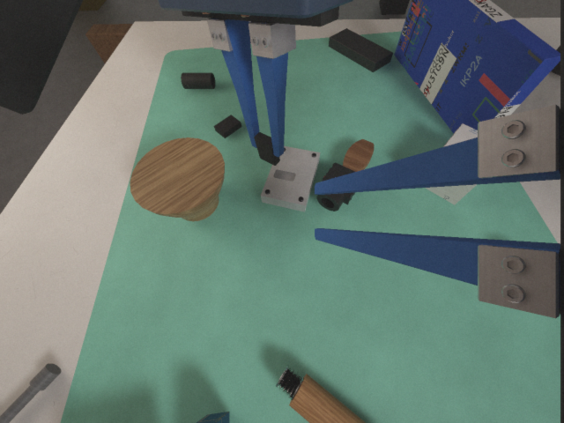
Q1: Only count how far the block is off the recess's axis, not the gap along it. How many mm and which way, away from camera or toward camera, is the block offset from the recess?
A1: 5 mm away from the camera.

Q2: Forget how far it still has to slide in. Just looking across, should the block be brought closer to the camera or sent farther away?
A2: closer

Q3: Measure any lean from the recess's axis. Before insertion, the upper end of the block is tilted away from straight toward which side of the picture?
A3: Left

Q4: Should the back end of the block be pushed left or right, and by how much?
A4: Right, 4.3°

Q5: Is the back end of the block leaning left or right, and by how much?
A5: Left, 4.3°

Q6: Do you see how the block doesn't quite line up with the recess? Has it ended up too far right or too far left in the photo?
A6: It's ended up too far left.

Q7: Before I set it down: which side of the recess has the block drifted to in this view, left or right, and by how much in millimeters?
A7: Left, 13 millimeters

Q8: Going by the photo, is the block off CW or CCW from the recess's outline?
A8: It's off 20.2° CW.

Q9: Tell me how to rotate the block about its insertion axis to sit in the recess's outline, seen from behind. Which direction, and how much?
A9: Counterclockwise, 20.2 degrees
